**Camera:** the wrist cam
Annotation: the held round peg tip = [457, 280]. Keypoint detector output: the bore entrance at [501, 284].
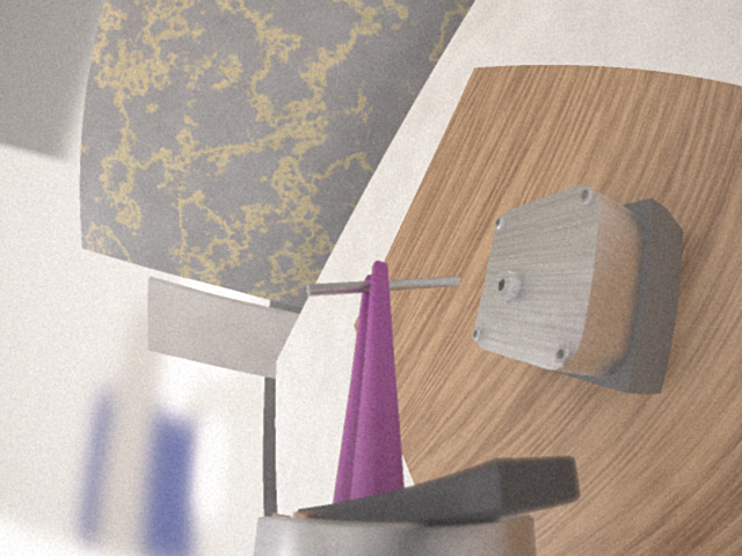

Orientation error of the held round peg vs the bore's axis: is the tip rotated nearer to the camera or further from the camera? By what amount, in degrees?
further, 16°

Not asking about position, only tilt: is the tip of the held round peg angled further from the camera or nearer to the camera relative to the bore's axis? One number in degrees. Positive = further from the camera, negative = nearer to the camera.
16

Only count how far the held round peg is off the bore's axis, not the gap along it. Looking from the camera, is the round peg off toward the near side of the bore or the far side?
Far side

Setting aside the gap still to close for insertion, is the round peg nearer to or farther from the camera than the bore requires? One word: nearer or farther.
farther

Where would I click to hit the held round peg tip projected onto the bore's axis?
[468, 275]

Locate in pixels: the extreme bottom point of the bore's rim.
[499, 290]

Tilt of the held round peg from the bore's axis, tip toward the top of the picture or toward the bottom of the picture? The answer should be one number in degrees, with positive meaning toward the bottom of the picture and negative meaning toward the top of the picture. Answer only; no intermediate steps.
-15

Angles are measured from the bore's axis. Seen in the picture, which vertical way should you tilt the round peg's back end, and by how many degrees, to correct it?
Up, 15°

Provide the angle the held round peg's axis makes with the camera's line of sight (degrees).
51°

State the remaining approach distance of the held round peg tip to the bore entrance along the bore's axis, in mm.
14.6 mm

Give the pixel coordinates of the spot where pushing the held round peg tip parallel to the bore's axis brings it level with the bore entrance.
[488, 289]

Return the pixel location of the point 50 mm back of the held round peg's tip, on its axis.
[333, 288]

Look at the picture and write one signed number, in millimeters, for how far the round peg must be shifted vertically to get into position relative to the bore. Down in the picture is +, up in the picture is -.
-3.2 mm

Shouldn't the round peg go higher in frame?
Yes

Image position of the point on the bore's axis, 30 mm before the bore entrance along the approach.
[430, 264]
